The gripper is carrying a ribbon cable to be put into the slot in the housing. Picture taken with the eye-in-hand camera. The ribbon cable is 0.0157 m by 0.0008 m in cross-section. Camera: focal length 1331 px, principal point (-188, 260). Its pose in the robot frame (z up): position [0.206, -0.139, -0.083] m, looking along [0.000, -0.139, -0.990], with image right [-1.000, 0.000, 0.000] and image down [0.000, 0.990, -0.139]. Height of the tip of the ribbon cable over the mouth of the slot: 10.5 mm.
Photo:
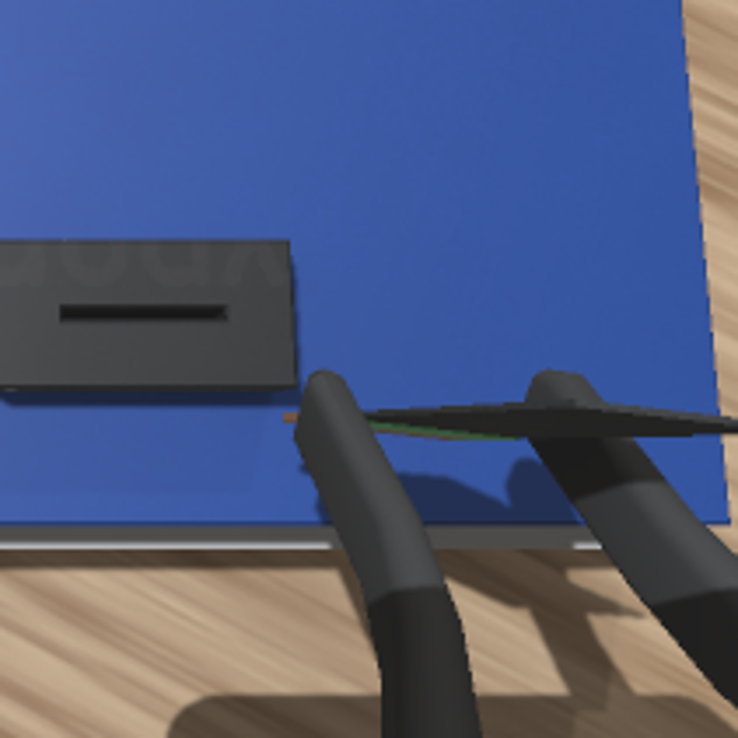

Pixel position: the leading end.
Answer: (366, 427)
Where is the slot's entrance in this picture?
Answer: (144, 313)
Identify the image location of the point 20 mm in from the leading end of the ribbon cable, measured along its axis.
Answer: (502, 423)
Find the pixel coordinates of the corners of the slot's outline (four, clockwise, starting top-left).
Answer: (62, 306), (227, 306), (227, 320), (62, 320)
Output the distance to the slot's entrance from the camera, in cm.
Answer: 13.5 cm
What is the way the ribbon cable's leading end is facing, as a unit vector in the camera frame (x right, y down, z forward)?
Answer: [-0.10, 0.14, 0.99]
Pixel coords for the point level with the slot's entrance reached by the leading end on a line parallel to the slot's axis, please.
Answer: (322, 428)
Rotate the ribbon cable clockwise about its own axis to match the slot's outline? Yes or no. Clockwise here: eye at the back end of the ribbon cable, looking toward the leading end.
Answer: No
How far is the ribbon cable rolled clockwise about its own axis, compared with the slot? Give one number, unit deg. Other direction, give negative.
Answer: +6
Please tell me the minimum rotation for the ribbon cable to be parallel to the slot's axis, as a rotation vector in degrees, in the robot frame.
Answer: [0, 6, 0]
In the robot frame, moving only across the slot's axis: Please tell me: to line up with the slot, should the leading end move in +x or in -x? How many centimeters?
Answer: 1.7 cm +x
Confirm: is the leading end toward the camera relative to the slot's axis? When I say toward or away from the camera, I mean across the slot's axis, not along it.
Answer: No
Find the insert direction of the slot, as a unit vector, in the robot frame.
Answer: [0.00, 0.00, -1.00]
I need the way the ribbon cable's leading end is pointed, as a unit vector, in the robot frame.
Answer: [0.10, 0.00, -1.00]
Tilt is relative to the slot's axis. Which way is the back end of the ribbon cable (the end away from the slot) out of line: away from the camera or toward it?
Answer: Away from the camera
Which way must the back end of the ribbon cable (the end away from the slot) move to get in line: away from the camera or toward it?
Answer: Toward it
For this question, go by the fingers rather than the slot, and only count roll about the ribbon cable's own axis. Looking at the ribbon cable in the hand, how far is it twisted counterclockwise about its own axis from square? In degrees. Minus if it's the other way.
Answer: -6
